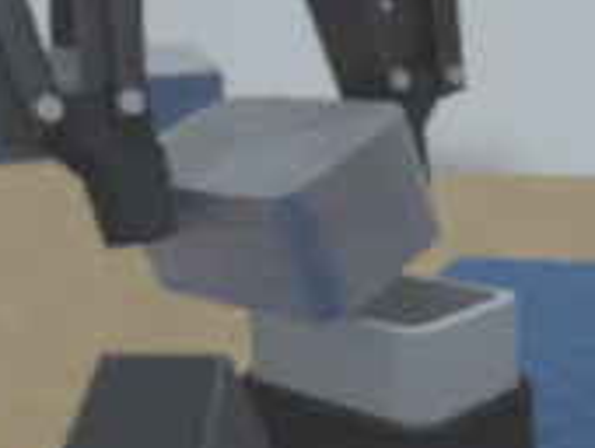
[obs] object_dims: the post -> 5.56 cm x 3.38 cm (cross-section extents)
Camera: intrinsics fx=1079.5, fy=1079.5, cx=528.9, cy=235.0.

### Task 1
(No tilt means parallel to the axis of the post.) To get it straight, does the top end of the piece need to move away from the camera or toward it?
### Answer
Away
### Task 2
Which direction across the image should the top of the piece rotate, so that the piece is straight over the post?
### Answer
Right
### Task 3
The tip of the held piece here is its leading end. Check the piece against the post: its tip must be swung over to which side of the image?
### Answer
Left
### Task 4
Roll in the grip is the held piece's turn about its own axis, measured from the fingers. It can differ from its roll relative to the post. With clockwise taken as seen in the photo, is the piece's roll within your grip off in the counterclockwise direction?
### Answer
Yes
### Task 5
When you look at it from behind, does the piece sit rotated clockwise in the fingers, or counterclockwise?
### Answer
counterclockwise
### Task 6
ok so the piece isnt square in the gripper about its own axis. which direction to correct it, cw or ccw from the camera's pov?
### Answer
cw
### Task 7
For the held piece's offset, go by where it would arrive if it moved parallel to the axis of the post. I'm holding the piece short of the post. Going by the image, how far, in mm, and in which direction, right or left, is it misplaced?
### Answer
17.2 mm, left
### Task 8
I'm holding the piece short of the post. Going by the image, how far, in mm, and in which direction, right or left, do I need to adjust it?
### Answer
17.2 mm, right
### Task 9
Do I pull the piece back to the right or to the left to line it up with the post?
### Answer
right
